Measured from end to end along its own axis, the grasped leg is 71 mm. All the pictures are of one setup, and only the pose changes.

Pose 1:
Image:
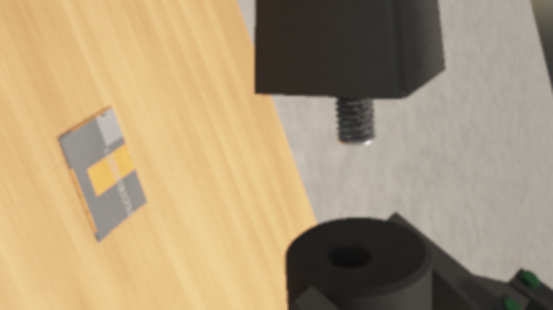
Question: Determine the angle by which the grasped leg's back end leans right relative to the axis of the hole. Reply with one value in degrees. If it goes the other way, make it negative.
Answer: -1

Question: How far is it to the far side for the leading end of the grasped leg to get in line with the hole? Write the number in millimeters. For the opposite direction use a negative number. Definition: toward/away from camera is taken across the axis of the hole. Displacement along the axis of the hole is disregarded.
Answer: 3.8

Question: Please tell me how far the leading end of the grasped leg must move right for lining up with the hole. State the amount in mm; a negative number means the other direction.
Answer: -2.1

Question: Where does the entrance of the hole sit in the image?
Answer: [349, 254]

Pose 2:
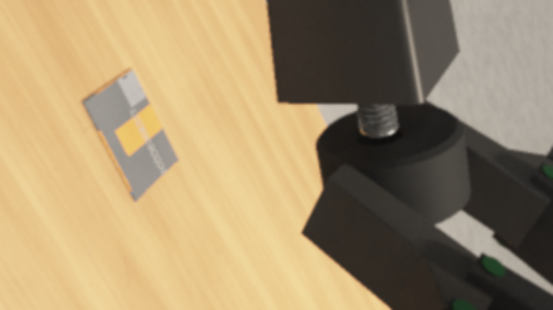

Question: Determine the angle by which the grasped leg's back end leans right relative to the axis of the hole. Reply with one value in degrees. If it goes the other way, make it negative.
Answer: 0

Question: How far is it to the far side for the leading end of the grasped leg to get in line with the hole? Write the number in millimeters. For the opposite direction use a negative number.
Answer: 3.9

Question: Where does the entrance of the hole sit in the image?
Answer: [380, 134]

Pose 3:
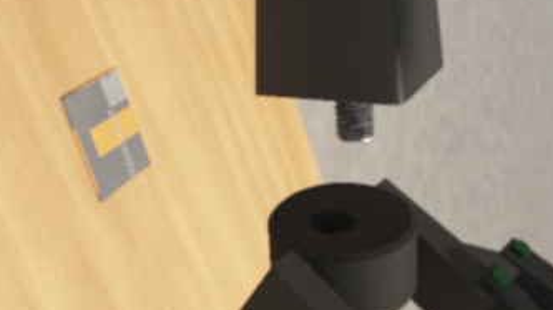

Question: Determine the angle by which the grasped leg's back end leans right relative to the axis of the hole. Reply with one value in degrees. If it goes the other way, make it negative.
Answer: -2

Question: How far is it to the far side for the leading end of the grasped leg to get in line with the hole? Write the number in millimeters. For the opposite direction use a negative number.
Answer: -0.6

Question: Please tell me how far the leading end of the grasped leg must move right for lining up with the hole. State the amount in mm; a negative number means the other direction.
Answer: -5.0

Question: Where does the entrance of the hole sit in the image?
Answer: [333, 220]
